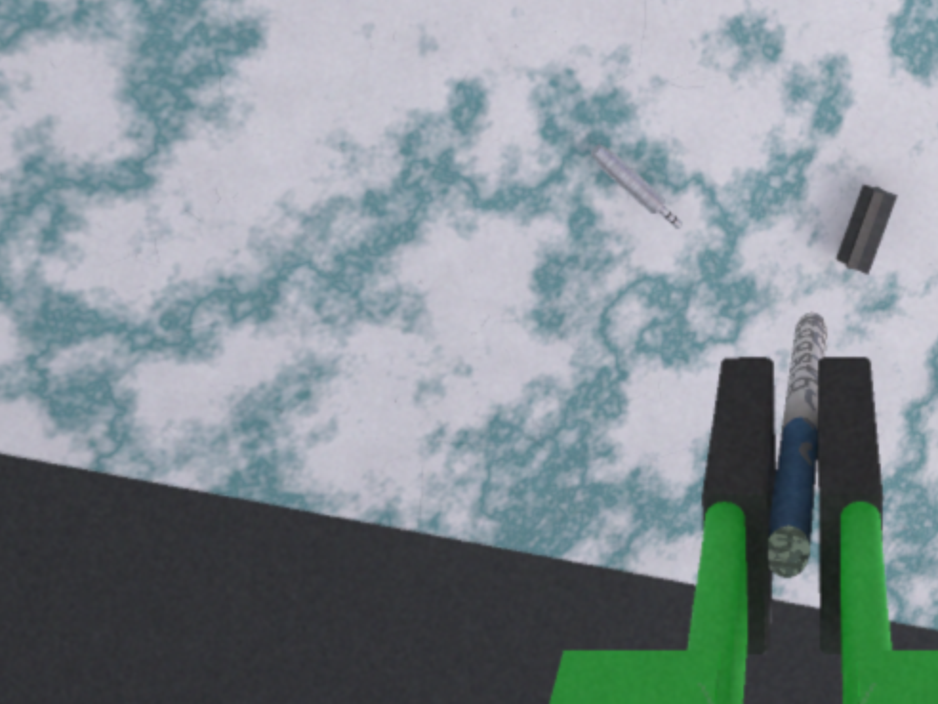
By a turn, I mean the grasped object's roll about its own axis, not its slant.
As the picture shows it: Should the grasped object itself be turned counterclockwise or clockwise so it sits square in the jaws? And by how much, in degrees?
7 degrees counterclockwise
